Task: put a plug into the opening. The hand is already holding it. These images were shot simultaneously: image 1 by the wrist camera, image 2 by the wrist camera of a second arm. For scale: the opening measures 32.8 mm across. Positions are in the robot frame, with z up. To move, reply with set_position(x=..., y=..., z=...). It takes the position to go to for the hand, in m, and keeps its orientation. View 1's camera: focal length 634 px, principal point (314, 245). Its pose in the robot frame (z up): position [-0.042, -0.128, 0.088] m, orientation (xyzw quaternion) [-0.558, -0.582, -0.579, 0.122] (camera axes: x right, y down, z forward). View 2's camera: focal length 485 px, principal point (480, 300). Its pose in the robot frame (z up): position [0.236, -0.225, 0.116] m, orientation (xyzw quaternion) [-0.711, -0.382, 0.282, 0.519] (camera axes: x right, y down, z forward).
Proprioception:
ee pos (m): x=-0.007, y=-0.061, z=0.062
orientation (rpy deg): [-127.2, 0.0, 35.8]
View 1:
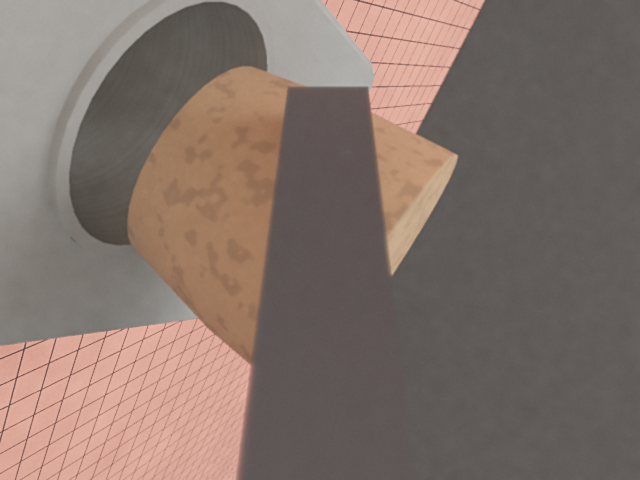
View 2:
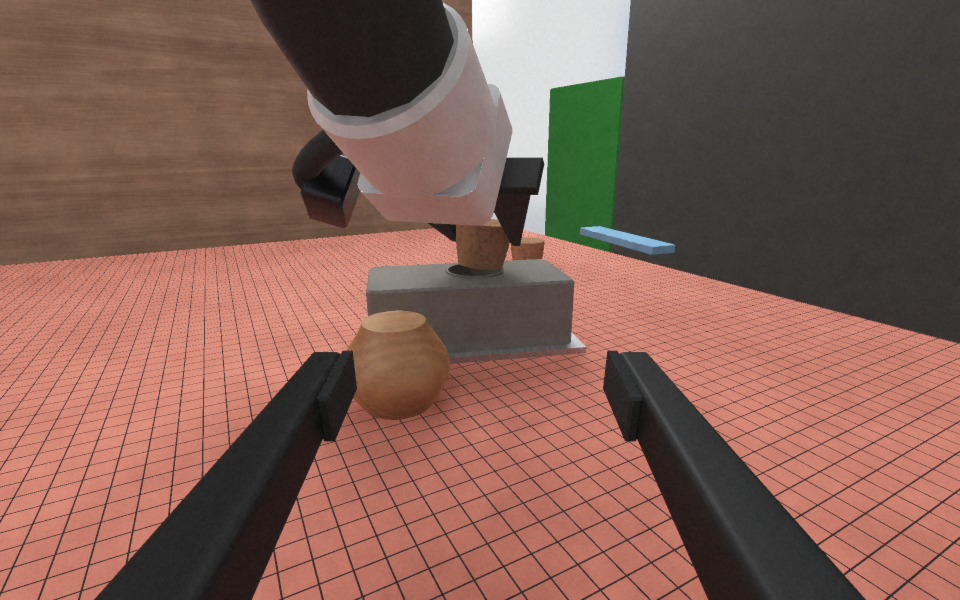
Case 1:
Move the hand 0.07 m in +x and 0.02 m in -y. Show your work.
Now at x=-0.007, y=-0.061, z=0.062
Move by x=0.070, y=-0.020, z=0.000
x: -0.007 + 0.070 = 0.063
y: -0.061 - 0.020 = -0.081
z: 0.062 + 0.000 = 0.062
Answer: set_position(x=0.063, y=-0.081, z=0.062)
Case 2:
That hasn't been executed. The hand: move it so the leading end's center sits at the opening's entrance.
set_position(x=-0.010, y=-0.063, z=0.059)
